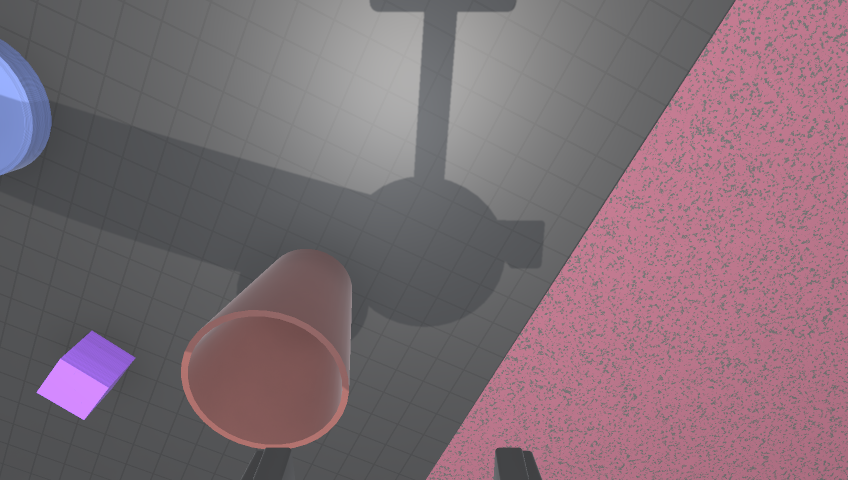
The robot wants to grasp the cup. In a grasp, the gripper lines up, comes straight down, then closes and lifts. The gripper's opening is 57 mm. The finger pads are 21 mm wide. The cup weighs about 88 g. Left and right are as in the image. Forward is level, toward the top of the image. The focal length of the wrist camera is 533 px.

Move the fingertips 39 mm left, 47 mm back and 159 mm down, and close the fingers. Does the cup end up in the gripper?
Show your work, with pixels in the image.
Open fingertips: (299, 331) and (394, 331)
Their height above the table: 64 mm
Way in: clear.
The fingers overlap it by 47 mm from their tips.
Width at the pads: 10 mm
Once gripped, the pads press on it about 15° from head-on.
Weight: about 88 g
Center of mass: (292, 326), 38 mm horizontally from the middle of where it's gripped
The pads can hold that.
Answer: Yes.
